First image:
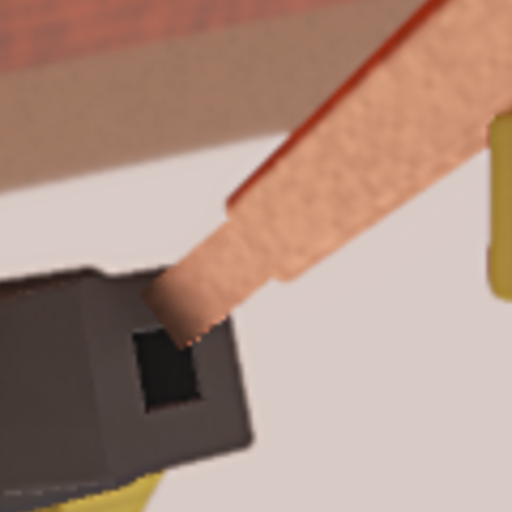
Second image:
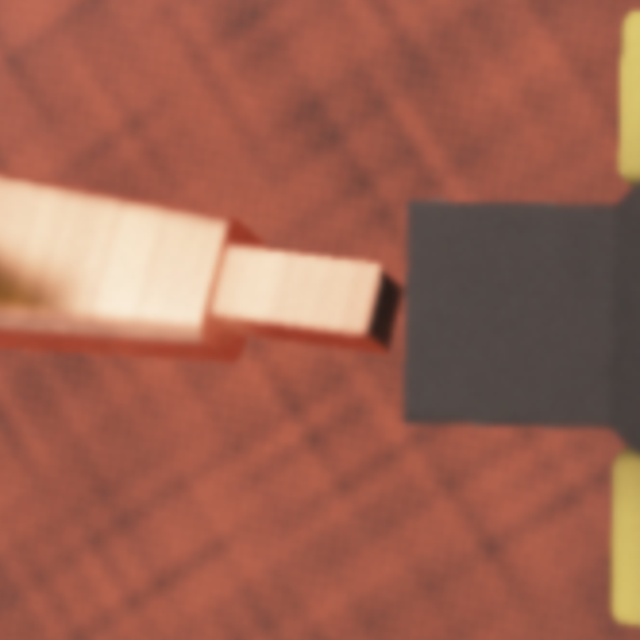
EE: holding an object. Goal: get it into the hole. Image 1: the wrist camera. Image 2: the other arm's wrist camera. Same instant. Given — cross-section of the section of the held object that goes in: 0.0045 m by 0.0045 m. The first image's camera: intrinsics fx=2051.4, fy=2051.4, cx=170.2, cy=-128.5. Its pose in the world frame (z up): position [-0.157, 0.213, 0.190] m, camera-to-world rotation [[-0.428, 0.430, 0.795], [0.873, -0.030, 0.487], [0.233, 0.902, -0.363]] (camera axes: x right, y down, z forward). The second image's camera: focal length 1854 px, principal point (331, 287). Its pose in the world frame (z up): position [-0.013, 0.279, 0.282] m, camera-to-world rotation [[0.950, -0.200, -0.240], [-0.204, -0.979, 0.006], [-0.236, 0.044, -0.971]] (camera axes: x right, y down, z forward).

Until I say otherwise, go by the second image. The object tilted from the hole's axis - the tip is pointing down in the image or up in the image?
down
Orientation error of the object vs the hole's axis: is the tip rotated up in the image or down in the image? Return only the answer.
down
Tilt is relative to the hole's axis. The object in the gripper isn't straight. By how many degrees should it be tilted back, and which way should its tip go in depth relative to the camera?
21.1°, tip away from the camera
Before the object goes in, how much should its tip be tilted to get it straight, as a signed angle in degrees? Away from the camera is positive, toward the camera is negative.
+21.1°
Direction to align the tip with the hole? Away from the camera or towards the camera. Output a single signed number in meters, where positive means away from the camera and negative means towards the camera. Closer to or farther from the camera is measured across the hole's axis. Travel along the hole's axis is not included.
-0.003
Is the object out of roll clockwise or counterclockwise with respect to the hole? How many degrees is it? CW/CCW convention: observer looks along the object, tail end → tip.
17.0° counterclockwise
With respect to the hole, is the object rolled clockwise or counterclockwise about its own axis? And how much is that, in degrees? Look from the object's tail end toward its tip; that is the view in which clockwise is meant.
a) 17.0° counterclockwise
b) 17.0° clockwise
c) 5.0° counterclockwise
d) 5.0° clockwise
a
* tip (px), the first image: (177, 310)
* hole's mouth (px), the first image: (168, 365)
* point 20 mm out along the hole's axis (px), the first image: (387, 327)
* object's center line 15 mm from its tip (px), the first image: (324, 189)
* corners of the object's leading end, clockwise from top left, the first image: (137, 294), (174, 270), (215, 325), (179, 351)
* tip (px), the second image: (384, 310)
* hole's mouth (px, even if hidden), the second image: (409, 311)
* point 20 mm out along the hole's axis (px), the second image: (87, 304)
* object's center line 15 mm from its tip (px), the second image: (180, 284)
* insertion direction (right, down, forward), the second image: [1.00, 0.02, -0.08]
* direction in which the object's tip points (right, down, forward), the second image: [0.89, 0.11, -0.44]
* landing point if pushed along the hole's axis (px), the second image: (411, 310)
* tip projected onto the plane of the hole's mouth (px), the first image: (160, 313)
